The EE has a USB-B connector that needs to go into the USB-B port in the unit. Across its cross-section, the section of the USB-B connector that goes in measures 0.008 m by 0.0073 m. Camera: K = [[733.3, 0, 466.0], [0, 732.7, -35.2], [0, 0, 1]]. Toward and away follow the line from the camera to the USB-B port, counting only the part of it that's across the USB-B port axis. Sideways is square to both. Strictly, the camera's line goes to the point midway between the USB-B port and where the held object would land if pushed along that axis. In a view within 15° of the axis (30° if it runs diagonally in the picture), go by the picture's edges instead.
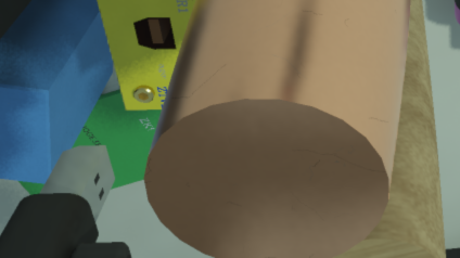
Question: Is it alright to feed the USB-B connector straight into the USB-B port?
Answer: Yes. It's lined up and straight, so slide it straight in.
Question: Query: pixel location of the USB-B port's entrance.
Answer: (154, 33)
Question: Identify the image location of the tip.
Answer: (89, 161)
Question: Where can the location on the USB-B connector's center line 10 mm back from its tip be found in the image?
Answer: (66, 207)
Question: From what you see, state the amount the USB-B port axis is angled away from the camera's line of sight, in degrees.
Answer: 40
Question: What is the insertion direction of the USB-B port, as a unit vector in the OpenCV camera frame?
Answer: [-0.07, -0.51, 0.86]
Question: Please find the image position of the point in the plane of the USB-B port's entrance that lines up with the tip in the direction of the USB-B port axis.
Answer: (153, 34)
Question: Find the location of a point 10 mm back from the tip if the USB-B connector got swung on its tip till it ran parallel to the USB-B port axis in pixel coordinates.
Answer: (66, 207)
